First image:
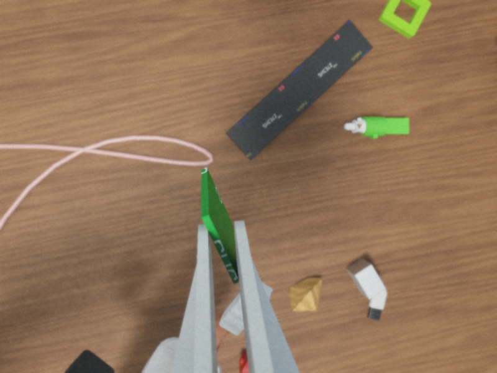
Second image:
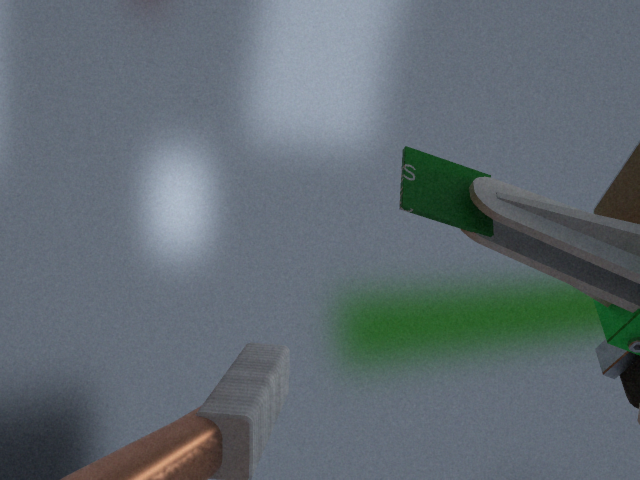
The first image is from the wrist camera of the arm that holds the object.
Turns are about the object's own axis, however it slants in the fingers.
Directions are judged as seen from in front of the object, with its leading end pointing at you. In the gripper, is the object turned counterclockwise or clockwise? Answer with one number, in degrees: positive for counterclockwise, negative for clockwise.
-17.4
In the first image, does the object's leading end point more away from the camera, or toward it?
Away
